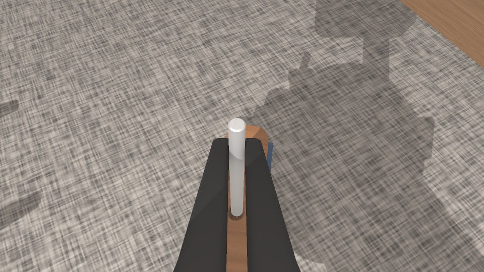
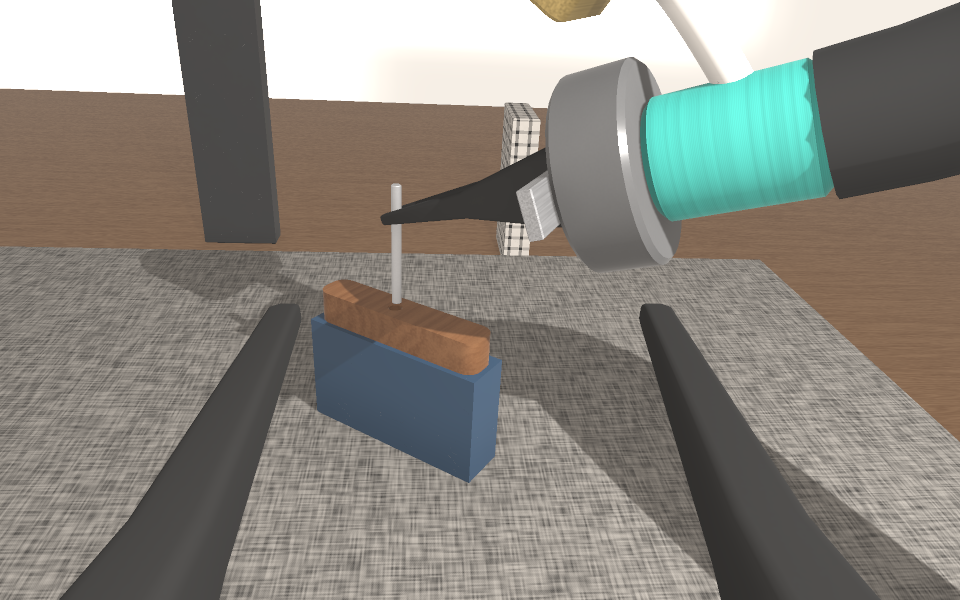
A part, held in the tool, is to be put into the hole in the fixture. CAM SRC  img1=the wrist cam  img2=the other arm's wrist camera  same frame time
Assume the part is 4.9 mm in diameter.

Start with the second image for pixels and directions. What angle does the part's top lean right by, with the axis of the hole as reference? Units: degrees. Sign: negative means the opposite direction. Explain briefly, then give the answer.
Tip at (396, 302)
50 mm back along its center line: (396, 208)
If it were straight, that would be at (396, 208)
The difference has a component of 0.1 px right
At about 2.12 px/mm, that's 0.1 / 2.12 = 0.0 mm
Its top leans asin(0.0 / 50) = 0° that way
Answer: 0
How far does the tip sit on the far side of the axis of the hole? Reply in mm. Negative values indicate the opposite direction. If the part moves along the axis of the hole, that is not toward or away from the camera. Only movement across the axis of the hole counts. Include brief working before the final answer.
The second image: tip at (396, 302), hole at (395, 307)
The first image: tip at (236, 211), hole at (235, 212)
Let g be the gap along the axis, d the offset away from the second image's camera, and s the offset to the right in the second image
s ≈ 0.8 mm
In the second image it looks 2.5 mm out along the axis: 0.89 g + 0.46 d = 2.5
In the first image it looks 0.5 mm across the axis (right is positive): 0.86 d + 0.51 s = 0.5
Solving: g = 2.8 mm, d = 0.1 mm
Answer: 0.1
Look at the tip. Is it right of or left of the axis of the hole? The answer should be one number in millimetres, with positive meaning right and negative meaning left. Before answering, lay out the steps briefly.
Tip at (396, 302), hole at (395, 307)
Gap along the axis ≈ 2.7 mm
Pushed straight in, it lands at (396, 307)
Its miss has a component of 1.5 px right
Scale that way ≈ 1.98 px/mm
Offset = 1.5 / 1.98 = 0.8 mm
Answer: 0.8
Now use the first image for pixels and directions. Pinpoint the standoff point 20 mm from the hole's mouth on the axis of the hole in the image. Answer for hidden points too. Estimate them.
(235, 191)
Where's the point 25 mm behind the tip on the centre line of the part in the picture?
(236, 183)
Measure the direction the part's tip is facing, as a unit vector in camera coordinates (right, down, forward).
[-0.01, 0.56, 0.83]
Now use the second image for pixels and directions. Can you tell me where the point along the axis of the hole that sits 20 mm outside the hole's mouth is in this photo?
(394, 271)
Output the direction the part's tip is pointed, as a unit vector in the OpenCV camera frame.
[-0.05, 0.89, 0.45]
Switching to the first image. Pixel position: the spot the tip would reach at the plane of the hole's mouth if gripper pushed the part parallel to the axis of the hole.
(236, 213)
